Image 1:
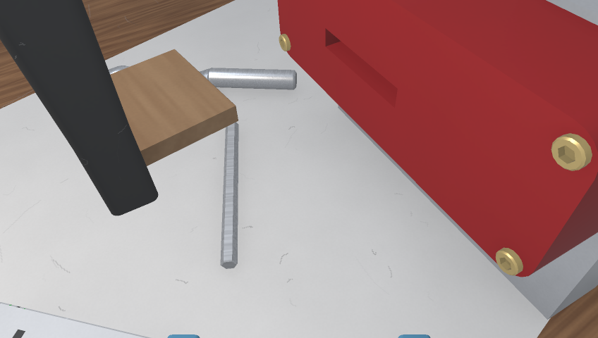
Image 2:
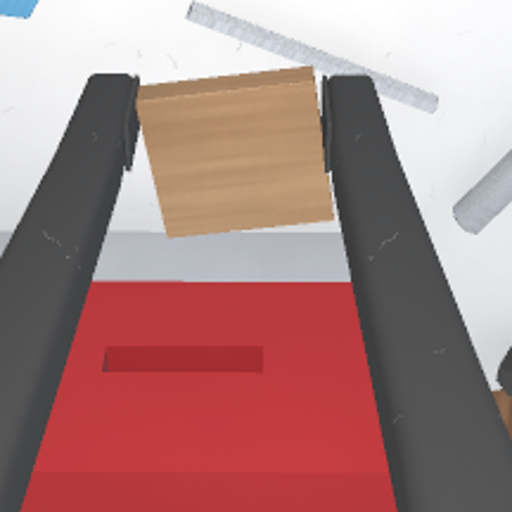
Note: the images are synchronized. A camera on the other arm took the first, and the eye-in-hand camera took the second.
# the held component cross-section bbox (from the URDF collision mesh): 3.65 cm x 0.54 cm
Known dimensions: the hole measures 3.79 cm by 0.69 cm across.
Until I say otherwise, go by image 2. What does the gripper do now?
Tilt the held component's rear end 8.2° right, pivoting on its leading end. Shift the held component 16.0 mm left and 2.0 mm to the far side. Then slide it straight in.
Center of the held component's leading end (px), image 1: (204, 82)
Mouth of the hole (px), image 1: (357, 65)
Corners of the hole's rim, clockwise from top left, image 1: (325, 28), (397, 88), (394, 108), (325, 46)
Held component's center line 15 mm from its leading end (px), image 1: (158, 103)
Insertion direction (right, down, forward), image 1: [0.87, -0.38, 0.30]
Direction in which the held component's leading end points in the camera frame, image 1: [0.80, -0.46, 0.39]
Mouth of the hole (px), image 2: (183, 359)
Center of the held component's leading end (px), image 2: (250, 220)
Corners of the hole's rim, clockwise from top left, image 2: (106, 345), (263, 346), (263, 372), (101, 372)
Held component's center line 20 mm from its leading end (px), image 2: (237, 148)
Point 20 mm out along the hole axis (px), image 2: (181, 296)
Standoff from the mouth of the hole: 43.4 mm
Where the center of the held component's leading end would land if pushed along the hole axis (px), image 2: (250, 362)
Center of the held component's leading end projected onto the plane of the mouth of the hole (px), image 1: (330, 39)
